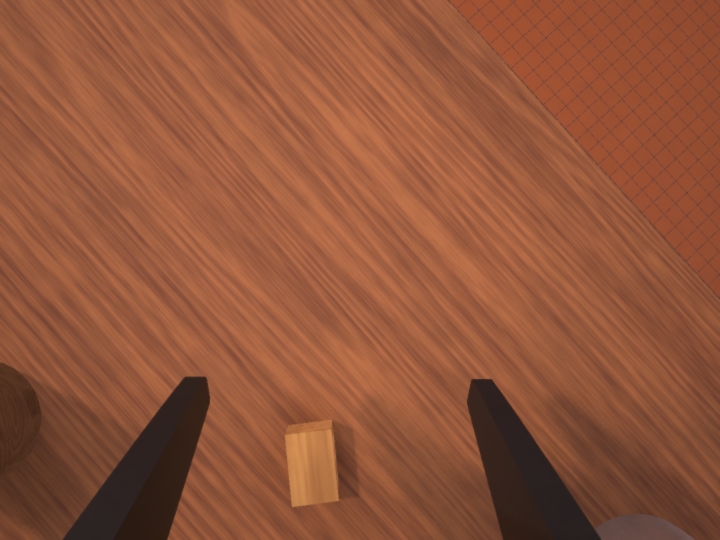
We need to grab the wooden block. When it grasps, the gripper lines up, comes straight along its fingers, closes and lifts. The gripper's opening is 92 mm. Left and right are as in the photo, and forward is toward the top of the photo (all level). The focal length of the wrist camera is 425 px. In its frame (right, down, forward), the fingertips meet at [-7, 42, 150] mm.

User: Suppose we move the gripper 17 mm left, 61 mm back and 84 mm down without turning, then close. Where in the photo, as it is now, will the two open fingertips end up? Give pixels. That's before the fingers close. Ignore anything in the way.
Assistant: [224, 468] and [394, 468]

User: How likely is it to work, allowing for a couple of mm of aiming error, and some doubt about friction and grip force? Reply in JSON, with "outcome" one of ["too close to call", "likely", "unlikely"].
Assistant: {"outcome": "likely"}
